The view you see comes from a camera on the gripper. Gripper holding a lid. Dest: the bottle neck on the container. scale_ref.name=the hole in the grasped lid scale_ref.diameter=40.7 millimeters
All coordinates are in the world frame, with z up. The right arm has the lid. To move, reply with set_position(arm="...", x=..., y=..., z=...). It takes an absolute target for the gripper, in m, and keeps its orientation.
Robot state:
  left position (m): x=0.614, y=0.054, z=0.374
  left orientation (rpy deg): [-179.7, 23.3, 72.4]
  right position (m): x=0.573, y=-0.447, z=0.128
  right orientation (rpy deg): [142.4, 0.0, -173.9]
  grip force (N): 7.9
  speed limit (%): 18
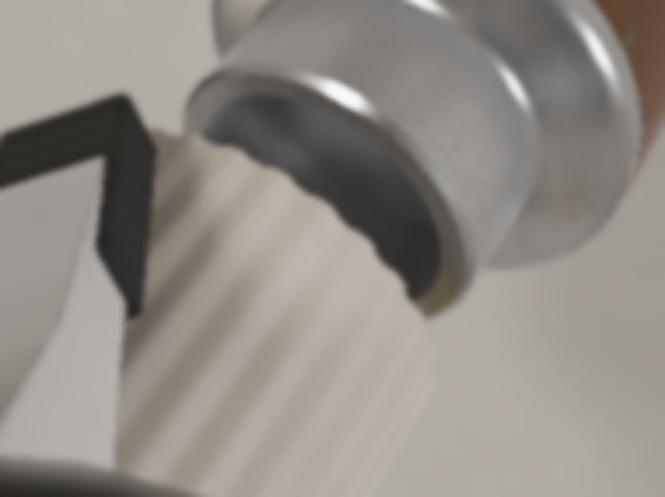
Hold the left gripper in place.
set_position(arm="left", x=0.614, y=0.054, z=0.374)
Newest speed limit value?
18%
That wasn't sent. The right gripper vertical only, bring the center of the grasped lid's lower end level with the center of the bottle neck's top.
set_position(arm="right", x=0.573, y=-0.447, z=0.115)
